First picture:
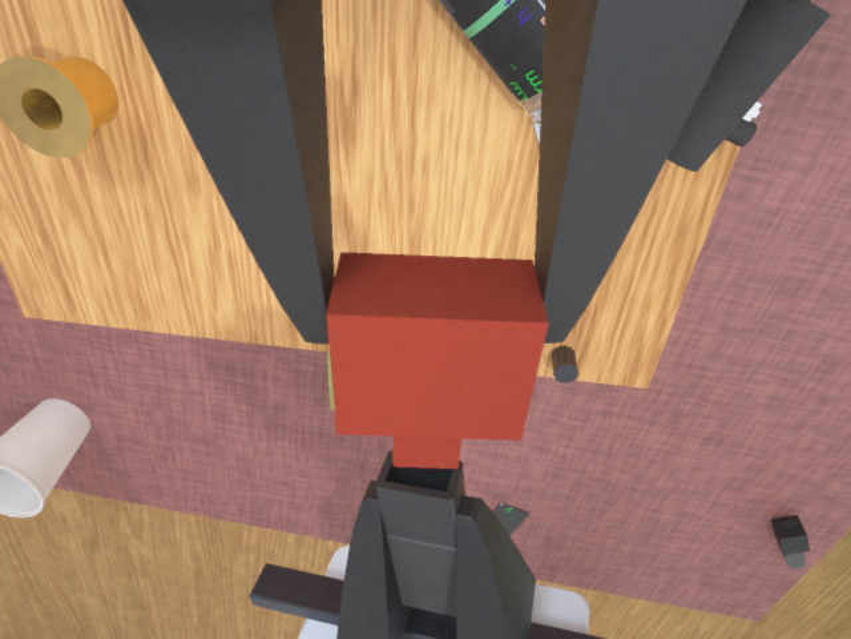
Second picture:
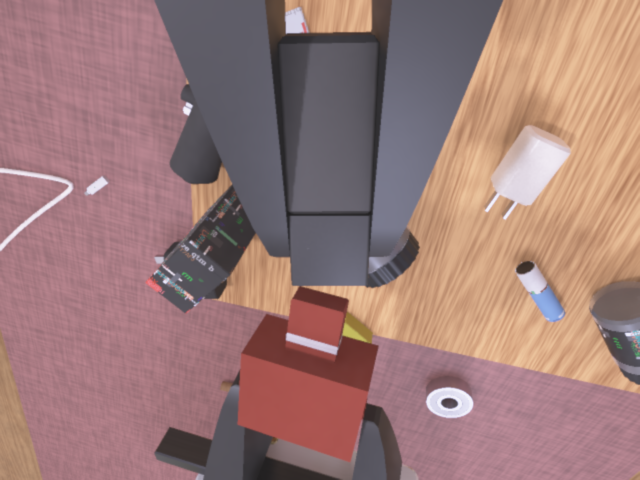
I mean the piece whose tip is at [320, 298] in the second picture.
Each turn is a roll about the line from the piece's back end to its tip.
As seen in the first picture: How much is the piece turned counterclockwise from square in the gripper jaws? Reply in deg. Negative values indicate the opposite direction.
0
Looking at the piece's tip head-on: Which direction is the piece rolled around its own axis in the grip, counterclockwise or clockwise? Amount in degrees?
0 deg
